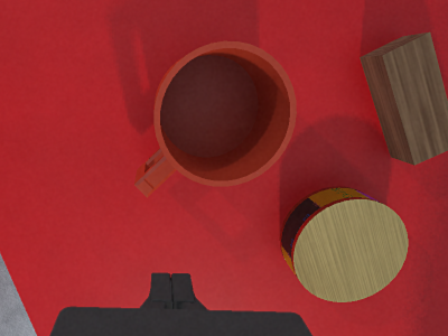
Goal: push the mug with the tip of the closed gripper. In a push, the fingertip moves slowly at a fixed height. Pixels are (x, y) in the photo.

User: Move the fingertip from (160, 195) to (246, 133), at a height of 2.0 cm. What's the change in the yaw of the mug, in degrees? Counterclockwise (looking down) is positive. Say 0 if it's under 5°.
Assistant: 39
